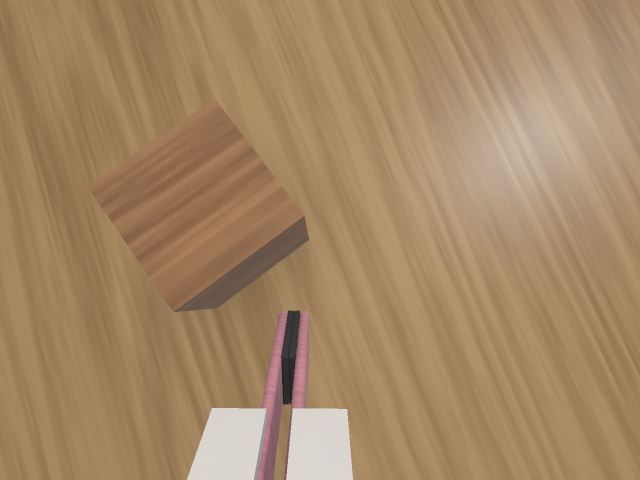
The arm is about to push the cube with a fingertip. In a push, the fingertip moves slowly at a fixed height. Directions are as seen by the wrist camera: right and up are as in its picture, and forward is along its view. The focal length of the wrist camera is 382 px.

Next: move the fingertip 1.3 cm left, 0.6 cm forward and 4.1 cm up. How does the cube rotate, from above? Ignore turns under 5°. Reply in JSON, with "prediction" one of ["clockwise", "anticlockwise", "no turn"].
{"prediction": "anticlockwise"}

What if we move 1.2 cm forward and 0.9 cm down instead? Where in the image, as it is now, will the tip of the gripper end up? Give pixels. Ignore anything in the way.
(296, 346)

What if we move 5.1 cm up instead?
(294, 200)

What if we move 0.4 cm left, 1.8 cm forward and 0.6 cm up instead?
(288, 308)

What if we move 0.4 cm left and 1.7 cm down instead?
(283, 374)

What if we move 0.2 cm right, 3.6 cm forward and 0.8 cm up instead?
(303, 297)

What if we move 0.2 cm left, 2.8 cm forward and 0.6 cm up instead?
(294, 303)

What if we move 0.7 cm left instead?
(277, 333)

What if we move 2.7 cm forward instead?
(298, 317)
